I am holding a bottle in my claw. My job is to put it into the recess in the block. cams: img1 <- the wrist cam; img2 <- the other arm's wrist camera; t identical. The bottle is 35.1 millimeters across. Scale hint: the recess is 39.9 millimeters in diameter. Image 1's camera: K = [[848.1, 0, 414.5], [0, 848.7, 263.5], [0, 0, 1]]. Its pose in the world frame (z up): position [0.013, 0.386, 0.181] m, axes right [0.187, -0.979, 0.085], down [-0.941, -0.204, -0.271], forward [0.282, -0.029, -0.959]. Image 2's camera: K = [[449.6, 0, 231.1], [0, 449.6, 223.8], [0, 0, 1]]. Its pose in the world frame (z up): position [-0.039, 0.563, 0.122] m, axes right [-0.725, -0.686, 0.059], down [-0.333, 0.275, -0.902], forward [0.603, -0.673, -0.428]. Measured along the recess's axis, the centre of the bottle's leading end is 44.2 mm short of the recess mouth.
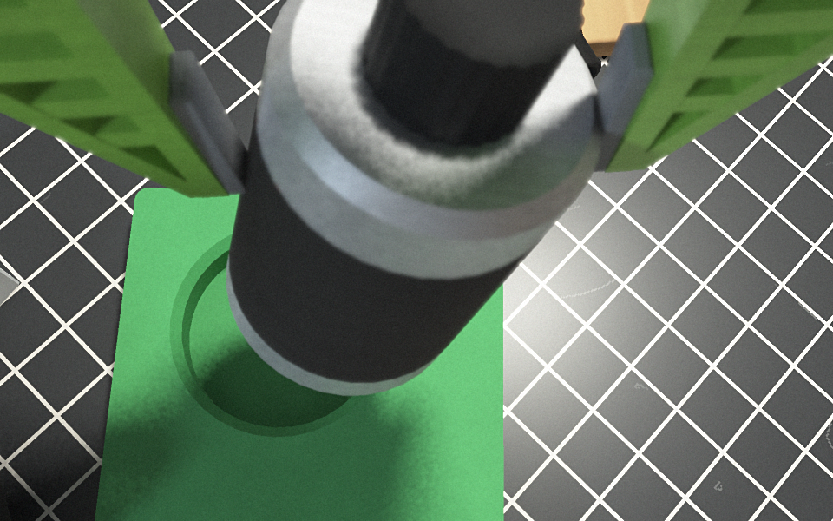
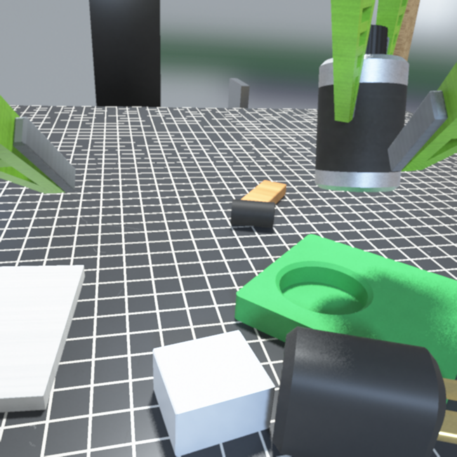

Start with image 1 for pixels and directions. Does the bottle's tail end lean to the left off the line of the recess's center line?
No
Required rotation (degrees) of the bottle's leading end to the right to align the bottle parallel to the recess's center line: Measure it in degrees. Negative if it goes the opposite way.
11
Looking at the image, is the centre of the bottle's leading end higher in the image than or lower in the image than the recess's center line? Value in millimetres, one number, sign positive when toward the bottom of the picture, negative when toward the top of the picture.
3
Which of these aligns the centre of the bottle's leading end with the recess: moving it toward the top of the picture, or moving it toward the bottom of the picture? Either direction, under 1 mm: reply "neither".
Up
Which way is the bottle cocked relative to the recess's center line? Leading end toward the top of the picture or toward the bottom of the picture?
Down
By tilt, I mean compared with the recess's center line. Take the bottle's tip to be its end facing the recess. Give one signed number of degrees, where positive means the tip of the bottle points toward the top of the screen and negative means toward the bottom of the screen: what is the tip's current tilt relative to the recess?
-10
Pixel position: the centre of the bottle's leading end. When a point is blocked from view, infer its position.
(343, 286)
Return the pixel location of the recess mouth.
(281, 325)
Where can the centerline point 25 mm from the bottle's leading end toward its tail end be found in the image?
(383, 205)
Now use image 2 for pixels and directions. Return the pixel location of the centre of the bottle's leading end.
(356, 188)
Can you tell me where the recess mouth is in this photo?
(323, 285)
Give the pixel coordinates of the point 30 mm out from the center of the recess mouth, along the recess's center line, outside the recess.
(334, 225)
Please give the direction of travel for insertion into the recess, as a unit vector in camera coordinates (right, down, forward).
[-0.06, 0.90, 0.43]
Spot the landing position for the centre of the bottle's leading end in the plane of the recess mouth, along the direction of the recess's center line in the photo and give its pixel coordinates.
(339, 275)
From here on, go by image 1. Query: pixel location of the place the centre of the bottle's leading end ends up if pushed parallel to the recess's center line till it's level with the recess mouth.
(342, 340)
